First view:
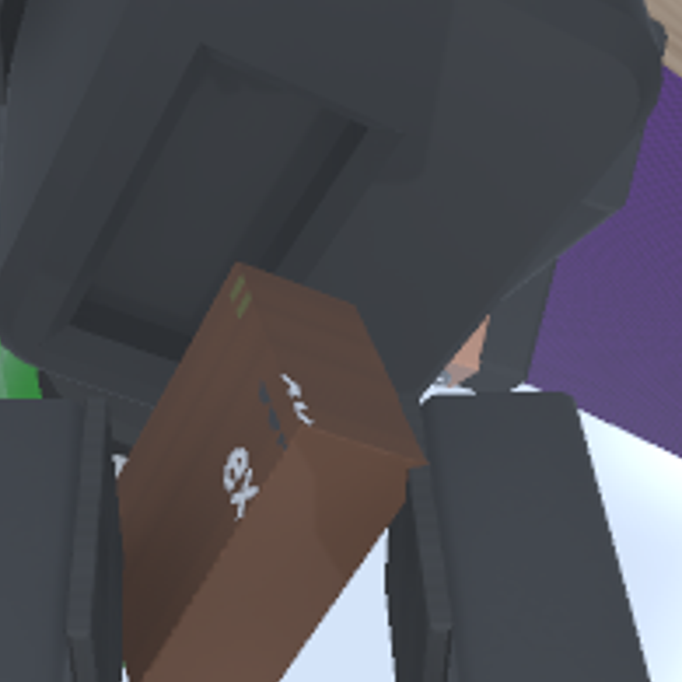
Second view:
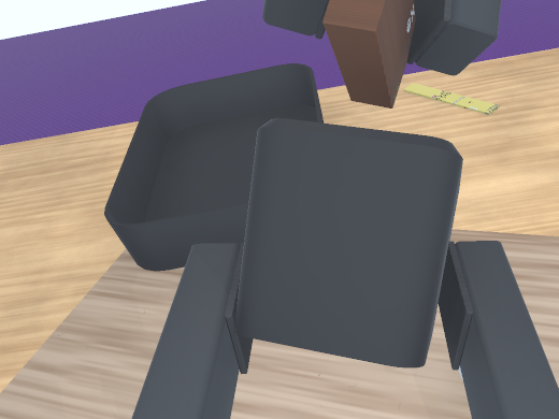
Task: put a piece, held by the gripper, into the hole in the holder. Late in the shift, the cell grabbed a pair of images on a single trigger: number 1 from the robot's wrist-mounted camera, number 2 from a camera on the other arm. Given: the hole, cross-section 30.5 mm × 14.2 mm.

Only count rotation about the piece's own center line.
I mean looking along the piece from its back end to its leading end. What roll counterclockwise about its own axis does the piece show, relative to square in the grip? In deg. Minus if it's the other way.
-29

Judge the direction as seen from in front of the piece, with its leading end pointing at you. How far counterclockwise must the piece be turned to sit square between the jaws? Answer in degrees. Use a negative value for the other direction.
-29

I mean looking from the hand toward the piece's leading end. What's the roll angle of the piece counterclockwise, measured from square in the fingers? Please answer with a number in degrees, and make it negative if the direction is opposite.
-29

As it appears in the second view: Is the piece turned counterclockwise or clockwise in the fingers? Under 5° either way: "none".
counterclockwise
